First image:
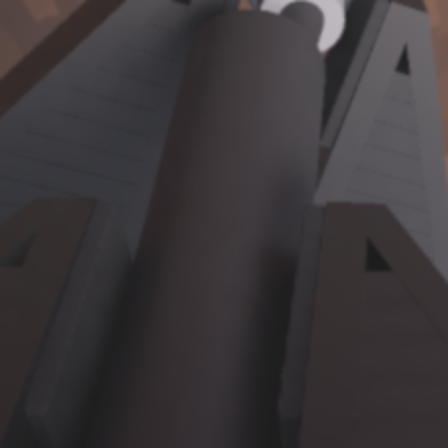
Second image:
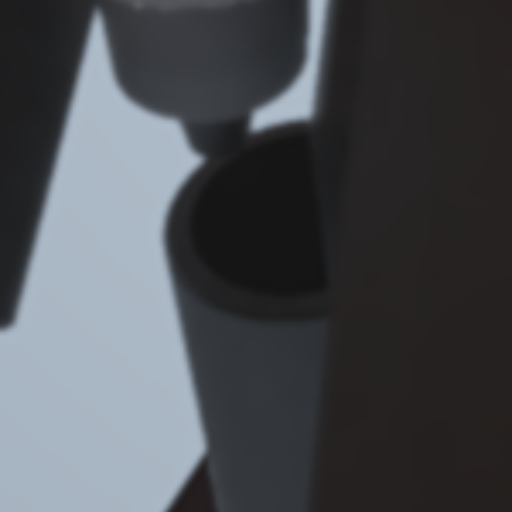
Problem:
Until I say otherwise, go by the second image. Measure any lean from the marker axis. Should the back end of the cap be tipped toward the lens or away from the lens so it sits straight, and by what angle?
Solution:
Away from the lens, 2°
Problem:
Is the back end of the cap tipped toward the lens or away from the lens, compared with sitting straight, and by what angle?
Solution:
Toward the lens, 2°
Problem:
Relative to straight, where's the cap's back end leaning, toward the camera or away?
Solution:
It's leaning toward the camera.
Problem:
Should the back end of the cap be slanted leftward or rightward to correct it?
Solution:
It should be slanted leftward.
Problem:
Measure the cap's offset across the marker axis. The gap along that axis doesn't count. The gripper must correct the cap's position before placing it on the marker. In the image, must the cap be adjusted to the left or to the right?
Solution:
To the left
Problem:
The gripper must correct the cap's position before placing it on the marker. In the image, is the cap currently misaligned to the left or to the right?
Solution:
To the right
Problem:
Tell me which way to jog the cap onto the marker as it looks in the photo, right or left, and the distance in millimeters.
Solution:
Left, 4.0 millimeters
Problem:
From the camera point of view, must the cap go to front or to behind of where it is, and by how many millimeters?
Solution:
To behind, 2.6 mm
